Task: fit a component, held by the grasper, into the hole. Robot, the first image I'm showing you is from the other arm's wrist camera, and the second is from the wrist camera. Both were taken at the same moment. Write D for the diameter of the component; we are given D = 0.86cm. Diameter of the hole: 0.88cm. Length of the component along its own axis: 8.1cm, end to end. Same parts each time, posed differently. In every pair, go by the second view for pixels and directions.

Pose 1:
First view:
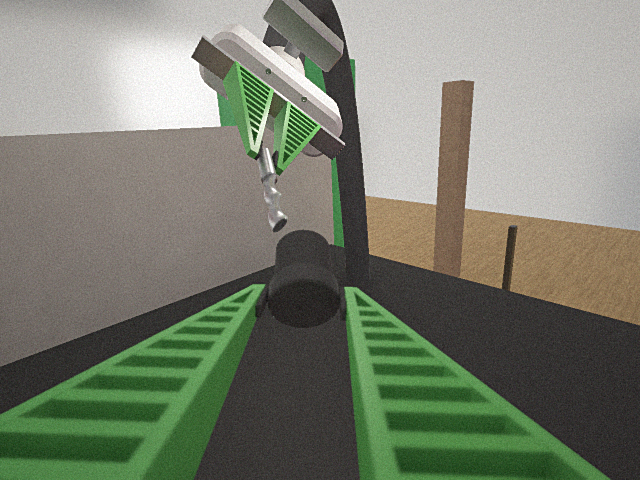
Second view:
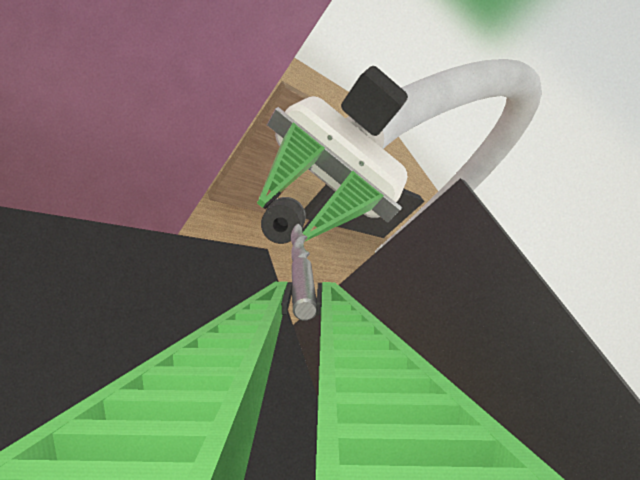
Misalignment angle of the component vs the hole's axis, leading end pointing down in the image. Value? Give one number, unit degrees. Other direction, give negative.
-7.7

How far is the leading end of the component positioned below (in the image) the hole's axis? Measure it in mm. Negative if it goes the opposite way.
+1.6

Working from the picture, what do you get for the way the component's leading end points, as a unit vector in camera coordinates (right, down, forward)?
[-0.08, -0.35, 0.93]

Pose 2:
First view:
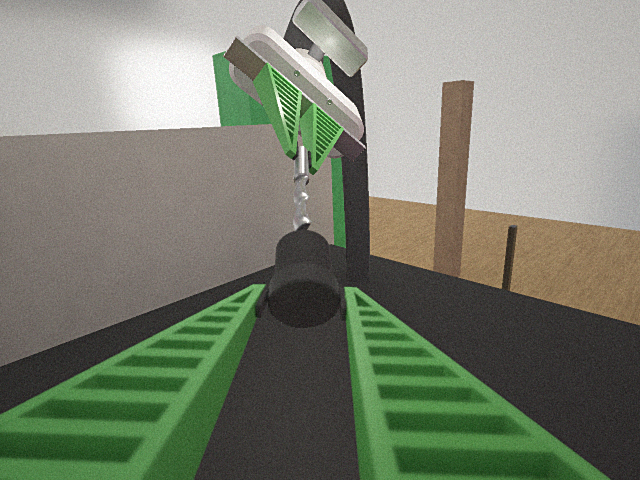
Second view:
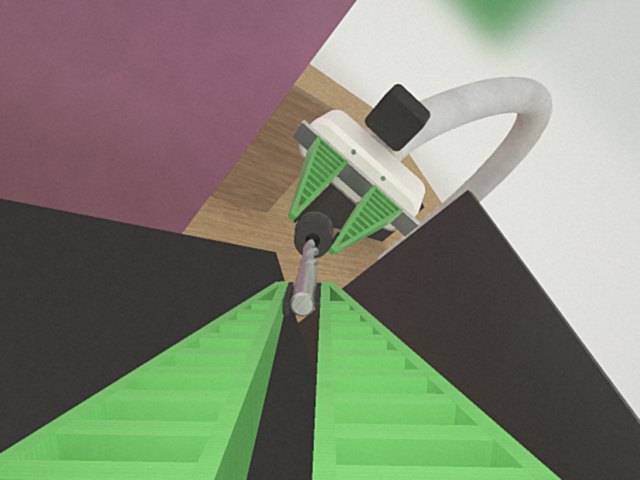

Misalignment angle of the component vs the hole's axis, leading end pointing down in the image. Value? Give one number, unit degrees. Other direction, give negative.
0.0

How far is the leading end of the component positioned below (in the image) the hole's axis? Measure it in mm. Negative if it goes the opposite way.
0.0

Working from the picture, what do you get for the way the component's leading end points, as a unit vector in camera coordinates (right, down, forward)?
[0.02, -0.22, 0.98]

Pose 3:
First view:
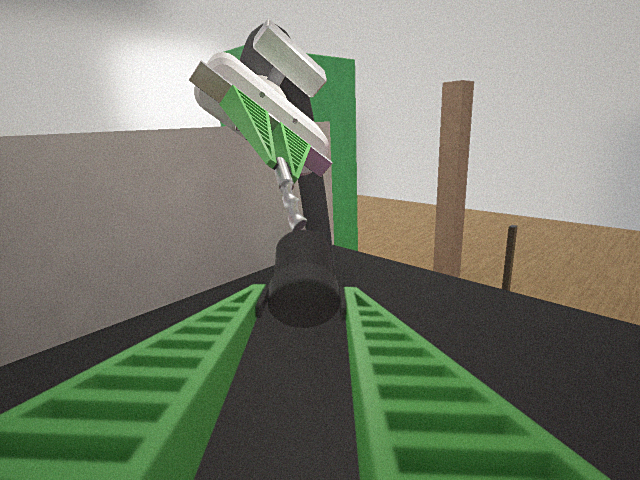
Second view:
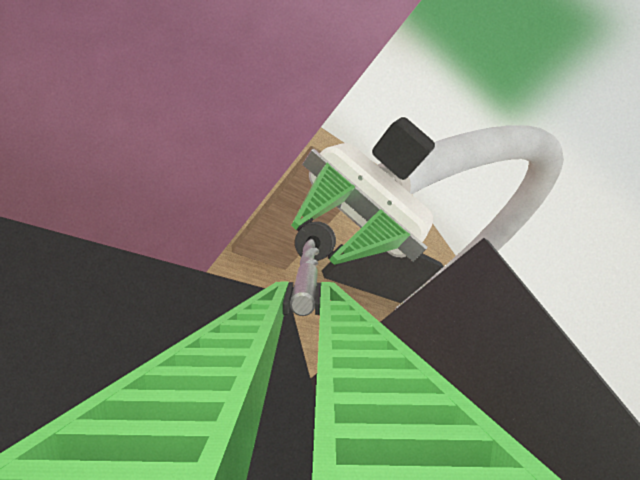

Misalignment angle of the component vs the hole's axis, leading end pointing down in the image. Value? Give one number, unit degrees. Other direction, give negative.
-10.0

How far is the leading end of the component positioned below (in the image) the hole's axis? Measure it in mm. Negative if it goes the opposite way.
+1.1

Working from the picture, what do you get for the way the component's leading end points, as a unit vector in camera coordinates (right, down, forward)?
[0.02, -0.22, 0.98]

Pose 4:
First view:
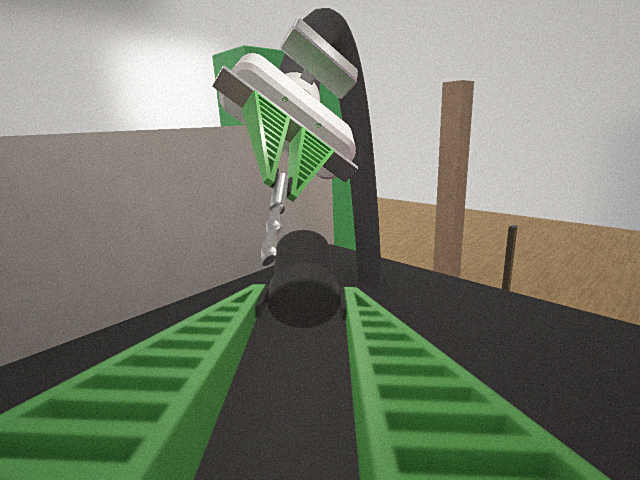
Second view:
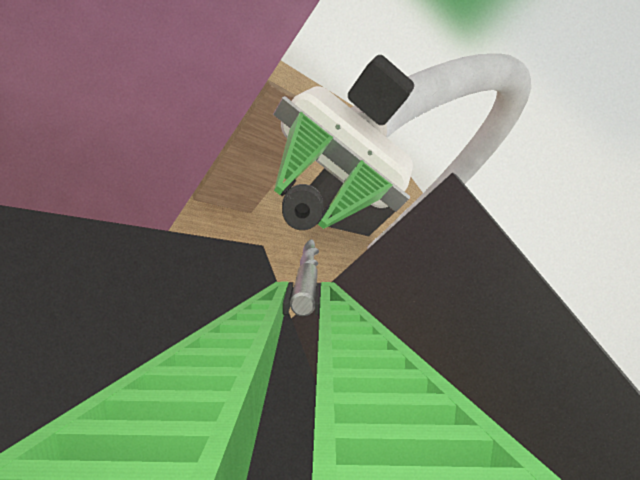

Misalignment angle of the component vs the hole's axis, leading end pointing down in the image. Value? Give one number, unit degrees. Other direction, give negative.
0.0

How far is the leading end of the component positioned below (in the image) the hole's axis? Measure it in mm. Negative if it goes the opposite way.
+18.8

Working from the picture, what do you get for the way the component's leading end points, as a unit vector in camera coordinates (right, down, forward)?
[0.02, -0.22, 0.98]

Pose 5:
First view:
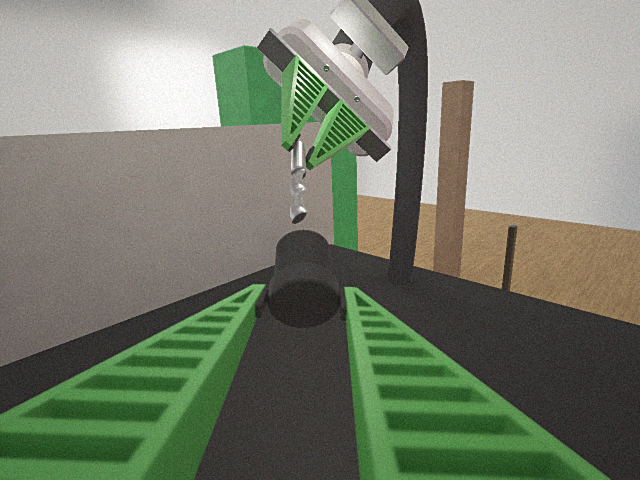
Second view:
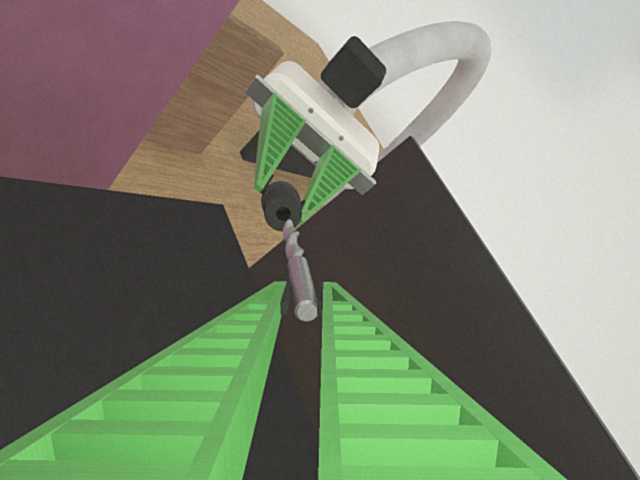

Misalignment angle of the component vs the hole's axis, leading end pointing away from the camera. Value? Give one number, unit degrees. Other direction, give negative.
-0.4

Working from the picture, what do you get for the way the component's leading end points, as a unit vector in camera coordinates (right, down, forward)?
[-0.15, -0.38, 0.91]

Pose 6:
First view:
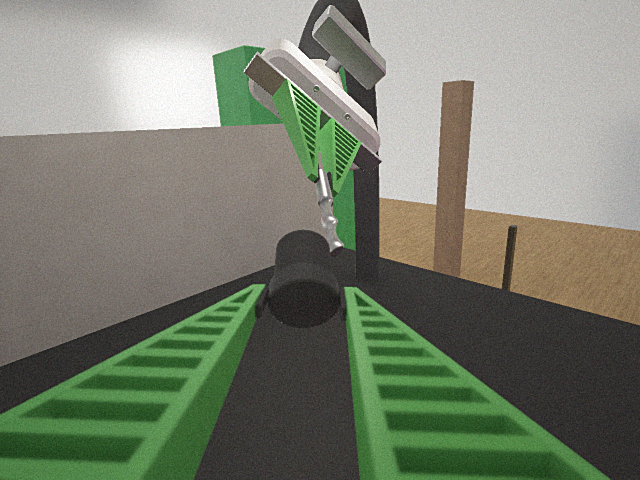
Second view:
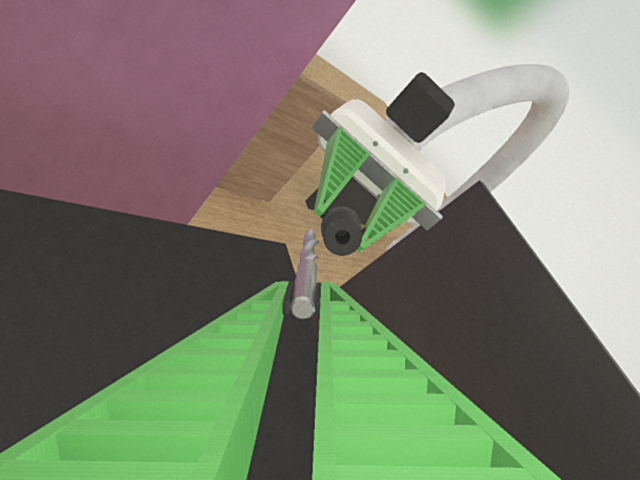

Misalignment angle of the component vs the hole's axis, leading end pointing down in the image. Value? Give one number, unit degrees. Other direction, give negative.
-3.5

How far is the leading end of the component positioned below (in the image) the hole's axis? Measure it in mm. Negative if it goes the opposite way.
-2.9

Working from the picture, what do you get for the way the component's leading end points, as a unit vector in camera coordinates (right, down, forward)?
[0.02, -0.31, 0.95]
